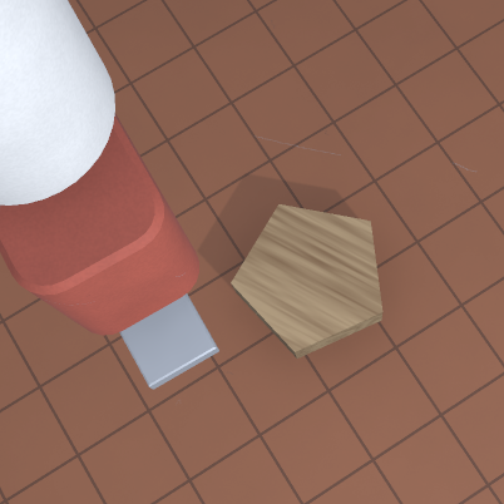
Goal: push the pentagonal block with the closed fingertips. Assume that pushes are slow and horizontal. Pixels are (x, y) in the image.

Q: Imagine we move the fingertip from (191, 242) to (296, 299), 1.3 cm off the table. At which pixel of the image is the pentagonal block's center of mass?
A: (312, 278)

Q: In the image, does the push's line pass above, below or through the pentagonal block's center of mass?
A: Below it

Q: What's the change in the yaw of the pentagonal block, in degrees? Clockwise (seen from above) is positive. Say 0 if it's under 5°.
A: -33
